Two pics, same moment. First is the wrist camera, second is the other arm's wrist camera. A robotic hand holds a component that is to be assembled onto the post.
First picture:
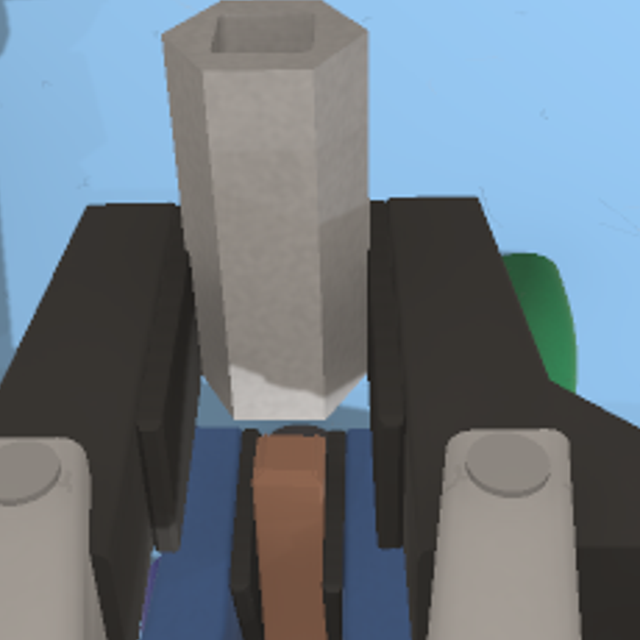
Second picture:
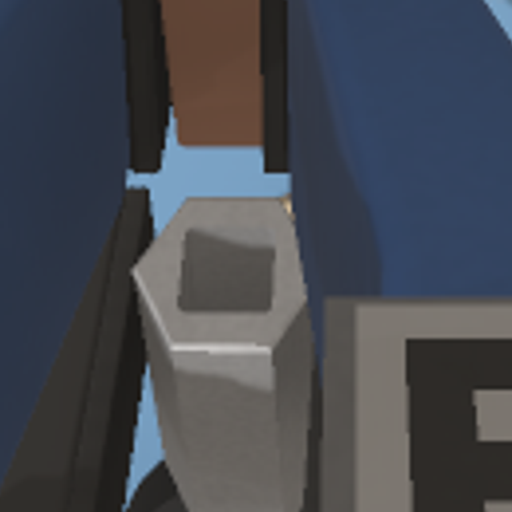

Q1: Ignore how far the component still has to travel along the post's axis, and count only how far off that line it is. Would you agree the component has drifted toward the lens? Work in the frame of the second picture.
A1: Yes
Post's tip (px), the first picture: (289, 452)
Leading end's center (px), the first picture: (284, 372)
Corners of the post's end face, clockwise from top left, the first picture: (262, 432), (319, 432), (316, 473), (257, 473)
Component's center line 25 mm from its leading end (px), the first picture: (268, 94)
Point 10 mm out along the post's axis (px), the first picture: (284, 367)
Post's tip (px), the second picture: (227, 116)
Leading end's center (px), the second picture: (227, 269)
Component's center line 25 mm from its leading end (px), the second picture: (244, 433)
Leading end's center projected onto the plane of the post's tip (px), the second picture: (218, 165)
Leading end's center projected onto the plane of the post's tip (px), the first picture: (290, 484)
